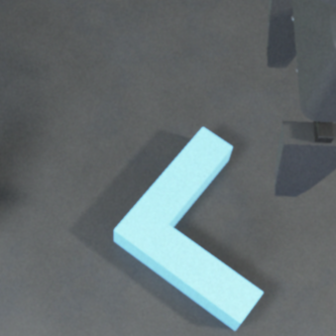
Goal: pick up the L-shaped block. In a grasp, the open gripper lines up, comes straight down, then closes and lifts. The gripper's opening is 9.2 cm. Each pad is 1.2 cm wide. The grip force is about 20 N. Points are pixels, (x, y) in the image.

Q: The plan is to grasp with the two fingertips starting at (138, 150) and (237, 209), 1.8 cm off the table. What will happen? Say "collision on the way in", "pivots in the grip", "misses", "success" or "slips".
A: success
